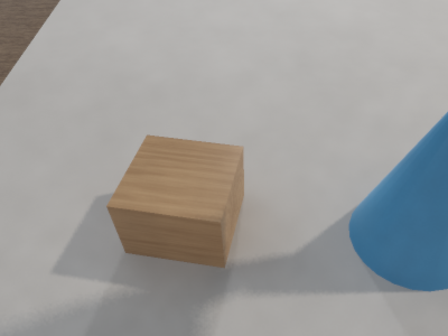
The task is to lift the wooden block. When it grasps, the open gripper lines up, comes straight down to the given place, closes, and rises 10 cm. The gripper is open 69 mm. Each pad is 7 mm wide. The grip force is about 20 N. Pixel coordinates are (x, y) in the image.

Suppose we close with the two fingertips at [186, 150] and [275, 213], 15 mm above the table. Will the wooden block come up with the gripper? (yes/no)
no
